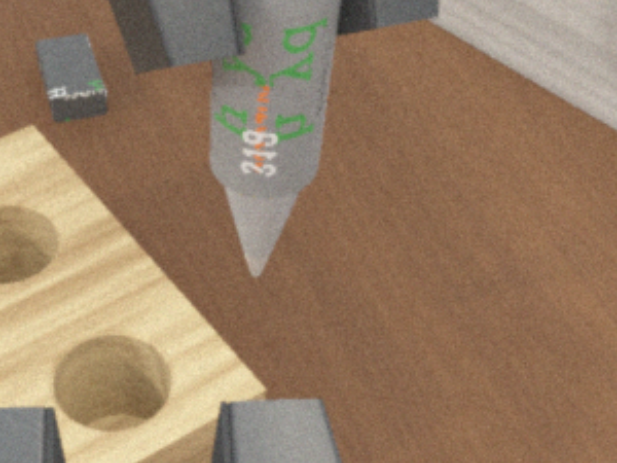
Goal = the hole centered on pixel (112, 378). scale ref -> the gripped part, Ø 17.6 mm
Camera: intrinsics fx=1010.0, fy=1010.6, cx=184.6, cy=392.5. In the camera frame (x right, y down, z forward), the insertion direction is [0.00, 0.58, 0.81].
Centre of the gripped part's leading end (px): (255, 273)
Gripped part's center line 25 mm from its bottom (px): (263, 171)
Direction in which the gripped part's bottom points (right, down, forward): [0.01, 0.57, 0.82]
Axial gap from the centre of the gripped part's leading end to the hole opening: 1.2 mm
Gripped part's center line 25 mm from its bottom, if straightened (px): (264, 170)
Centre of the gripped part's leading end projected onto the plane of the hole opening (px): (255, 277)
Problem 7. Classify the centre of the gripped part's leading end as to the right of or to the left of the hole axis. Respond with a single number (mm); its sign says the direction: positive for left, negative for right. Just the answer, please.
-25.4
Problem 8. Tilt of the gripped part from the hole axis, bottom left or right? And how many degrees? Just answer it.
1° right
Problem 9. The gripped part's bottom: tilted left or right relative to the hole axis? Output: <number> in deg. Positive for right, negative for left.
1
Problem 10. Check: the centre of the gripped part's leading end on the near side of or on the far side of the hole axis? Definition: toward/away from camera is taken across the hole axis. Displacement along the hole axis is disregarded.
Far side
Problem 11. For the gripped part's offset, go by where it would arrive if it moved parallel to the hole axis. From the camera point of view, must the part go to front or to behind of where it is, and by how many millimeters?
To front, 23.4 mm
